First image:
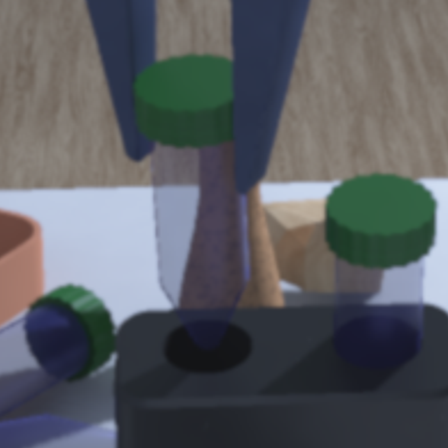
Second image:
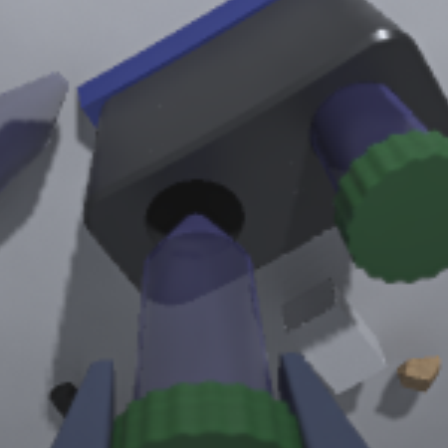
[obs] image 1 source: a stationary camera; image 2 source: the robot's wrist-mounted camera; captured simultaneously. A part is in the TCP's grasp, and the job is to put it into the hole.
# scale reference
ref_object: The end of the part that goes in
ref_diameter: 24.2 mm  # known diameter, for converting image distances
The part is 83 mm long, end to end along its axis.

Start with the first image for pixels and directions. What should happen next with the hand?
It's lined up and straight, so slide it straight in.
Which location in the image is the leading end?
(207, 342)
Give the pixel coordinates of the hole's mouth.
(207, 346)
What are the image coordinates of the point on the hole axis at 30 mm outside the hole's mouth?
(206, 256)
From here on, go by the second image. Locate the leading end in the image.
(195, 224)
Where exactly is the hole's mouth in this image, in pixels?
(194, 220)
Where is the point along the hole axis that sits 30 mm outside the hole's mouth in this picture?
(203, 291)
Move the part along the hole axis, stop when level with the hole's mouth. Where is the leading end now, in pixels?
(195, 221)
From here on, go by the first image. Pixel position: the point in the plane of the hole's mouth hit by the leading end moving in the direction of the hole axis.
(207, 346)
